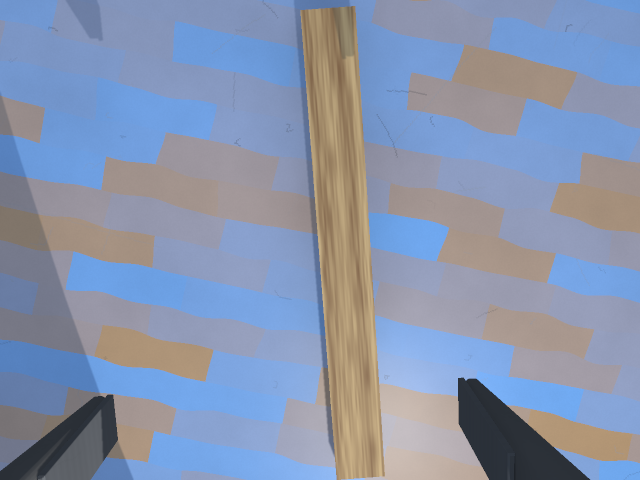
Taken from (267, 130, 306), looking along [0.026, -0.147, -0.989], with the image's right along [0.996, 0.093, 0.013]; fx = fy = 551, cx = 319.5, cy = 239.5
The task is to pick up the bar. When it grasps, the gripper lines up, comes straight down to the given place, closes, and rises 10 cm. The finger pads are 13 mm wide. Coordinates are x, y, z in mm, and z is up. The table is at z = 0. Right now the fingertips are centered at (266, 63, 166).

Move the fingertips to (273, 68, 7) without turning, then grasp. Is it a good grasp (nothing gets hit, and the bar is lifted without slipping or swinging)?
Yes.

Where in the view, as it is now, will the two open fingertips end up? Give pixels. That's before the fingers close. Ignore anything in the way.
(230, 274) and (396, 267)

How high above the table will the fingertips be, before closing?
7 mm

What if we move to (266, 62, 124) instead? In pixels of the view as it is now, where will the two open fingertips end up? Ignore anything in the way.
(158, 363) and (425, 350)

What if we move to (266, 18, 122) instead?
(153, 477) and (410, 464)

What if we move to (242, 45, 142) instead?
(63, 430) and (354, 416)

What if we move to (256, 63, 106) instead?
(146, 340) and (391, 329)

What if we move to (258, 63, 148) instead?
(109, 388) and (416, 374)

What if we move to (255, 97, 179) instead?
(53, 302) and (444, 284)
